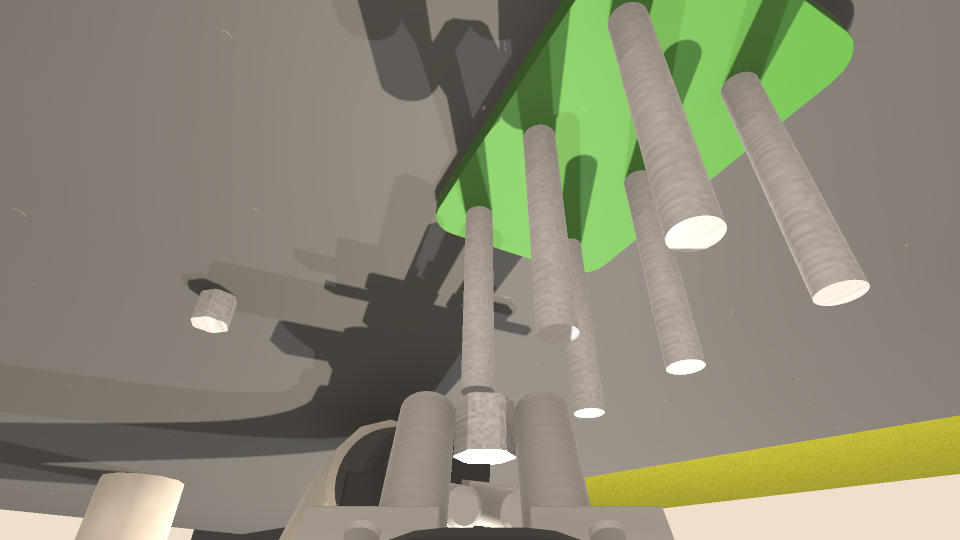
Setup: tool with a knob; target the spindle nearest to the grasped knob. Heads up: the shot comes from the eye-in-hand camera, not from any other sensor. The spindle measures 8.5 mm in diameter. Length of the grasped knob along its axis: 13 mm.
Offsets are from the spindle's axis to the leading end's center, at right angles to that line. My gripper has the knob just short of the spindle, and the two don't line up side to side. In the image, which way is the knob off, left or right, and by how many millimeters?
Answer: Right, 1.8 mm
